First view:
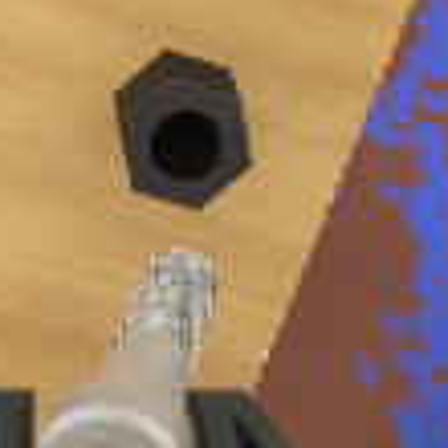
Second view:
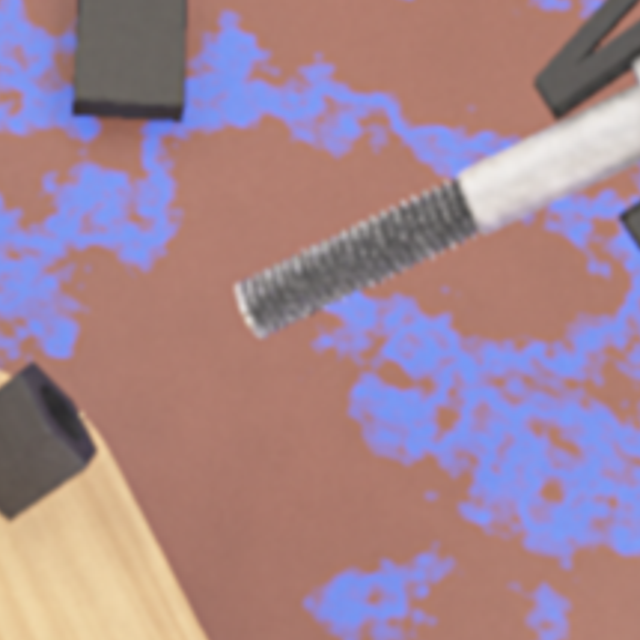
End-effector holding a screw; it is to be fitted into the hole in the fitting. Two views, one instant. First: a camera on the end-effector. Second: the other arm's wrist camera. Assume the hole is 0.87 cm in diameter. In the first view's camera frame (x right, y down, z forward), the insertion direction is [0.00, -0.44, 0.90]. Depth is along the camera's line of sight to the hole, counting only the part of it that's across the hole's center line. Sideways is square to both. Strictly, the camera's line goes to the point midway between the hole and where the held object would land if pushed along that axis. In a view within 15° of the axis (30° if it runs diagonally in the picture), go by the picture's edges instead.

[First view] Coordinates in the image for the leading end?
(180, 283)

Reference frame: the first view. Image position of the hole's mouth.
(186, 146)

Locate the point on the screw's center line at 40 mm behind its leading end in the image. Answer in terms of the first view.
(133, 410)

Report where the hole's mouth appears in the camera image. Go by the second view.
(61, 412)

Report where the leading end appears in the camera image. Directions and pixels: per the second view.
(249, 311)

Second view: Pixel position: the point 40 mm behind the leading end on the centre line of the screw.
(569, 157)

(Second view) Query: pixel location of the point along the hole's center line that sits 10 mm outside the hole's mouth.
(122, 368)

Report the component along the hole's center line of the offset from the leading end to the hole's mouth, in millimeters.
26 mm

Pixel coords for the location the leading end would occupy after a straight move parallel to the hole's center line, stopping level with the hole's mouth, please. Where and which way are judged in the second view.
(87, 425)

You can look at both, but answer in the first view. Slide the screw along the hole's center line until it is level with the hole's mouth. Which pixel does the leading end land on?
(163, 202)

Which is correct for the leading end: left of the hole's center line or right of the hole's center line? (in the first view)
Left

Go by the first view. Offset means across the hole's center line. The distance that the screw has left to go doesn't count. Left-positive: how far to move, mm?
-4 mm

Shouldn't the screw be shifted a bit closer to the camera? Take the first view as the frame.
Yes

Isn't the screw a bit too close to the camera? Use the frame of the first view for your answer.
No

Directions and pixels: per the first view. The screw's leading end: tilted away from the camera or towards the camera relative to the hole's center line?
Away

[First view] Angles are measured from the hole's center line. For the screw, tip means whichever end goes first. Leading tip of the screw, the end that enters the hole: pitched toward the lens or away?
Away

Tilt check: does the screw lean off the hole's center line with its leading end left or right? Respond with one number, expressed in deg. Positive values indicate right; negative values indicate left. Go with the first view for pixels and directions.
8.4

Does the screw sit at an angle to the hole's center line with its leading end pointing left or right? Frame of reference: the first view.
Right

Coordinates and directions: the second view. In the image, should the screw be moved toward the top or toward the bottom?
Top

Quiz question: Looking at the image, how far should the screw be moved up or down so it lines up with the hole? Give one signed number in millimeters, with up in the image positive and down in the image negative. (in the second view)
+3 mm

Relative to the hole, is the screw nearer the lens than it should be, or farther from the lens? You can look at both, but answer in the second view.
Farther

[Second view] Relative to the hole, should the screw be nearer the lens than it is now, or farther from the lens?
Nearer
